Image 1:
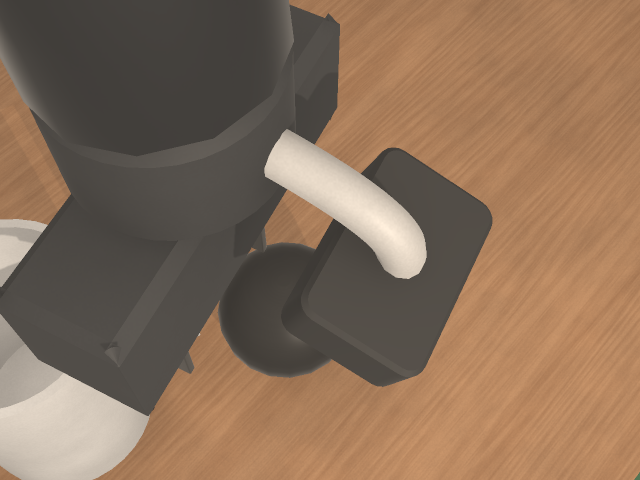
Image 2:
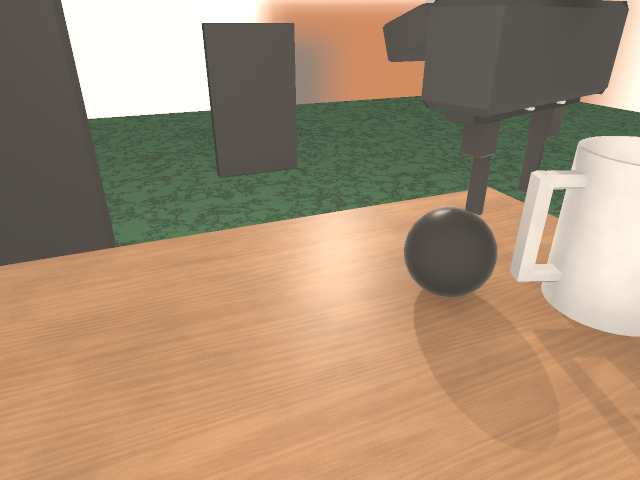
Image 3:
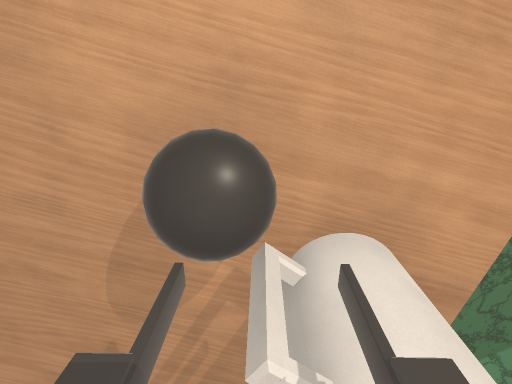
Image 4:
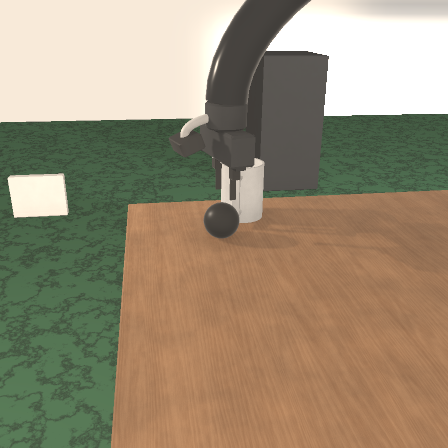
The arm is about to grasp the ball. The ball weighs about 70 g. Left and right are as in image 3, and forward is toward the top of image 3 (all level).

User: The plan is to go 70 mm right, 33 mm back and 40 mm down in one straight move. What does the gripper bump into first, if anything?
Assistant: The mug
